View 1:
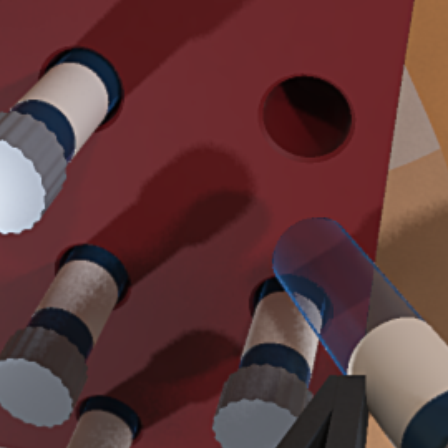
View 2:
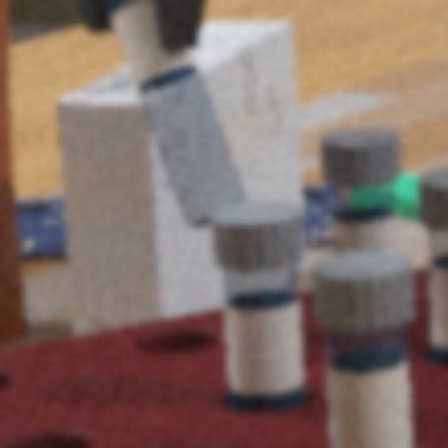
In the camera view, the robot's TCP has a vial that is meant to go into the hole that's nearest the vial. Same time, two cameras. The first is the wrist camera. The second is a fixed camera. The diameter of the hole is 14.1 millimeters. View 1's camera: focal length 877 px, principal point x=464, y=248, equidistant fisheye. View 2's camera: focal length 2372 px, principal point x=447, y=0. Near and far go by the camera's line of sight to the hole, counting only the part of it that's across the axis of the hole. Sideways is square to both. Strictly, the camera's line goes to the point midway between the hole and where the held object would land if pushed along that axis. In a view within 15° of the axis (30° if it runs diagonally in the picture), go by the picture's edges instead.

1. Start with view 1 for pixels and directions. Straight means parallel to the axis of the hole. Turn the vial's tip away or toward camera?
toward

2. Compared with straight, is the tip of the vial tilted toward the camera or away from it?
The tip is tilted 12° away from the camera.

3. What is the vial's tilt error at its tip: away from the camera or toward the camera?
The tip is off by 12° away from the camera.

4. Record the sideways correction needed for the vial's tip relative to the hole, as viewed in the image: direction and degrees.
Right, 28°

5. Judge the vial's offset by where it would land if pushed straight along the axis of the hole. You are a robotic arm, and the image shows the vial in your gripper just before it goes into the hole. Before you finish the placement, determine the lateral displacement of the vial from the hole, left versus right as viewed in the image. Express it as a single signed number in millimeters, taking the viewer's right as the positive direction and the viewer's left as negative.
+6.2 mm

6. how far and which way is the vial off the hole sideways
6.2 mm right

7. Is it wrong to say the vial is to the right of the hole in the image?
No

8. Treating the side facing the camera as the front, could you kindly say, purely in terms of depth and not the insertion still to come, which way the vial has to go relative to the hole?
Toward the front
